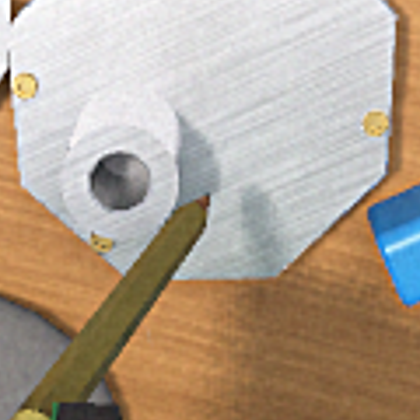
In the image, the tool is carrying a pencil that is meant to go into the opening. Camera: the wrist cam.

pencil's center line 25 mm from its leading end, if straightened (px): (209, 230)
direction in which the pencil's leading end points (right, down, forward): [0.28, -0.45, 0.85]
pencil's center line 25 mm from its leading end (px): (185, 226)
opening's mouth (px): (119, 183)
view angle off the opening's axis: 18°
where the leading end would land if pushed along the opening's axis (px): (209, 192)
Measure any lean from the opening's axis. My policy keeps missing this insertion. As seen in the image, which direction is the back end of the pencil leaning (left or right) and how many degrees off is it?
Left, 12 degrees
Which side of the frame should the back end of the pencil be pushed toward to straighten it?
Right
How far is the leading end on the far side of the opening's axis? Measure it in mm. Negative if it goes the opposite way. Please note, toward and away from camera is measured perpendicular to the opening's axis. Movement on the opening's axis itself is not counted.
0.3
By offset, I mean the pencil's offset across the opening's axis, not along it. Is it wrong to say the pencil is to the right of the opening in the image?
No
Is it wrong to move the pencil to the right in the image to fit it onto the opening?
Yes
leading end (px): (209, 195)
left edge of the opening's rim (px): (90, 181)
